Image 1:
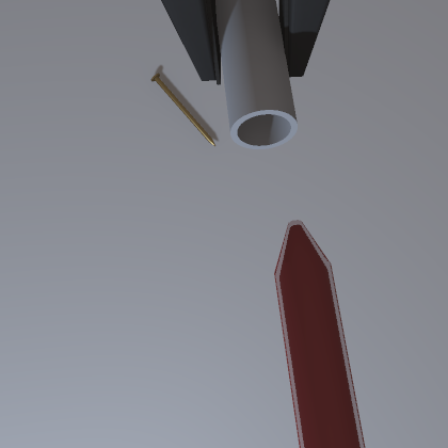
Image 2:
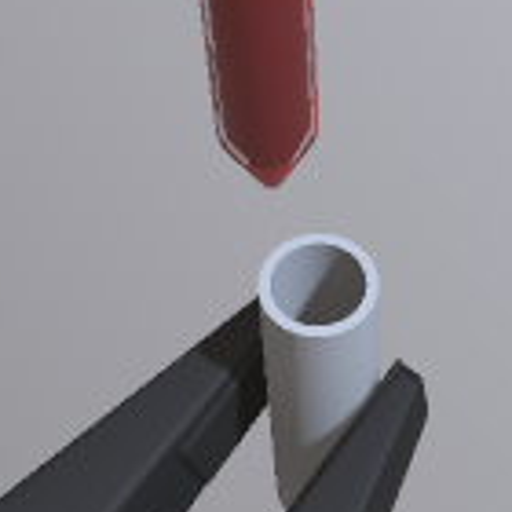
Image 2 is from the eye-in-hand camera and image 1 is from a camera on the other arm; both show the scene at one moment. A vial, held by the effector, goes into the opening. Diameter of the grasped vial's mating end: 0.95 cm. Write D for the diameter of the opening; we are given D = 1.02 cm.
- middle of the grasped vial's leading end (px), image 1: (295, 222)
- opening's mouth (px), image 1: (264, 130)
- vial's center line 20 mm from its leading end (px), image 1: (314, 338)
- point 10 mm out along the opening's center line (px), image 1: (271, 177)
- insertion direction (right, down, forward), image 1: [-0.14, -0.93, 0.35]
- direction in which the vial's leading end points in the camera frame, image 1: [-0.15, -0.92, 0.35]
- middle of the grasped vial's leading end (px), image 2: (271, 178)
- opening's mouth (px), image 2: (318, 284)
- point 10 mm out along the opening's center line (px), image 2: (316, 232)
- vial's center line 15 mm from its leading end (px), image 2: (263, 81)
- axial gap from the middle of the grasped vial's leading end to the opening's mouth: 20.8 mm
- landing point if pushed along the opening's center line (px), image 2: (280, 291)
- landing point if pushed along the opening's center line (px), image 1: (278, 119)
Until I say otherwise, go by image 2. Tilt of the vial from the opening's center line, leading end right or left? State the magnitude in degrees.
0°
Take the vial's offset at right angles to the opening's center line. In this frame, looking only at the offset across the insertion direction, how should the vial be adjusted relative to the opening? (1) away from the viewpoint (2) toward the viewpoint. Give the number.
1
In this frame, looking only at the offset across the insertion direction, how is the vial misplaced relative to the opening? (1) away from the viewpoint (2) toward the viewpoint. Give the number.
2
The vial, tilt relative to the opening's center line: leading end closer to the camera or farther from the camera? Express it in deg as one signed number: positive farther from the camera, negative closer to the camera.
0
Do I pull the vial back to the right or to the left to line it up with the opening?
right
